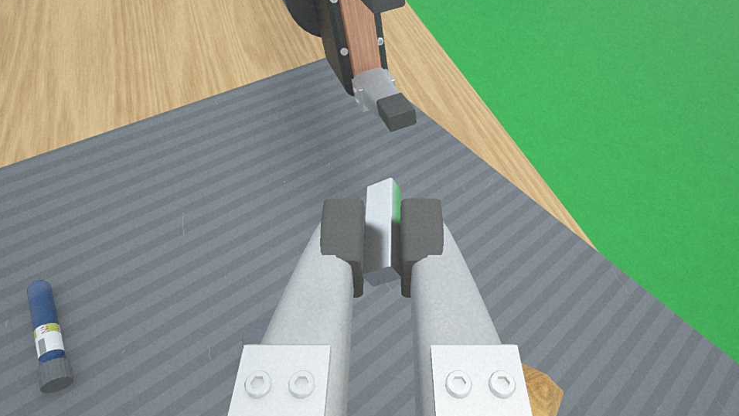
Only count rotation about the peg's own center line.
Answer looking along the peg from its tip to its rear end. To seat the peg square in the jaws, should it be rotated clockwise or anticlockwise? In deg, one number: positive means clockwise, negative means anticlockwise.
-29
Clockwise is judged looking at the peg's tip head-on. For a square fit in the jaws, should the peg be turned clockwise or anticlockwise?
Anticlockwise
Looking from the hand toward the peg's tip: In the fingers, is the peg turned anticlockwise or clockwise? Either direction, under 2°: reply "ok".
Anticlockwise
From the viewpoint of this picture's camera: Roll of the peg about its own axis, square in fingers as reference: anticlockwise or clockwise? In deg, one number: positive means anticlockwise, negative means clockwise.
29
